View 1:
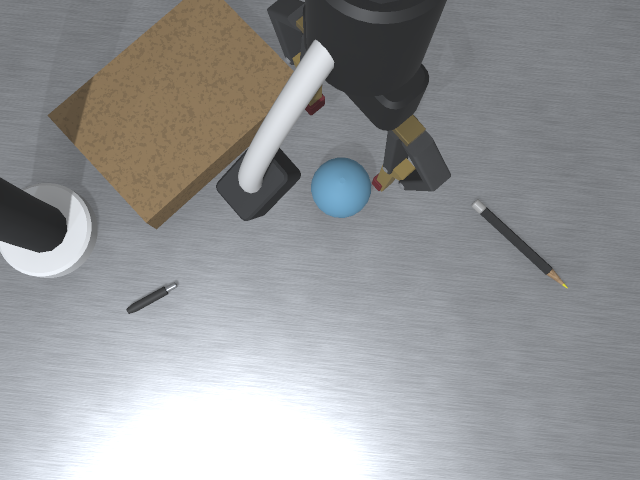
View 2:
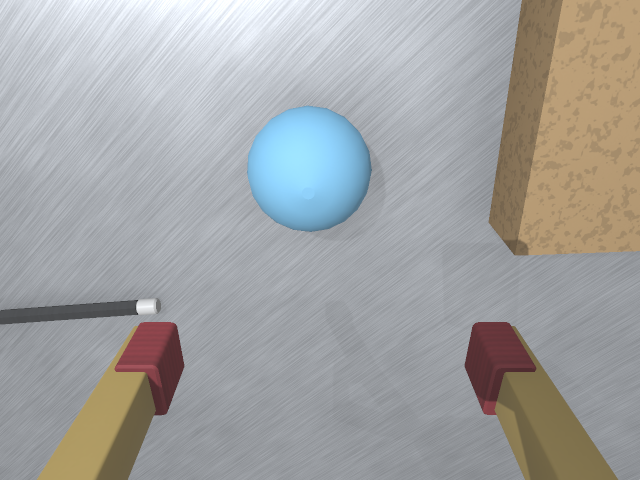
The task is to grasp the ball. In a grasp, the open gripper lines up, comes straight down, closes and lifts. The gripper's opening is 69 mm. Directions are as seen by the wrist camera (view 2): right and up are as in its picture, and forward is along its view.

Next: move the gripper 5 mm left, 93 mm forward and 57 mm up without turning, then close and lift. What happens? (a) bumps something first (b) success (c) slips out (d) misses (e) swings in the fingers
b
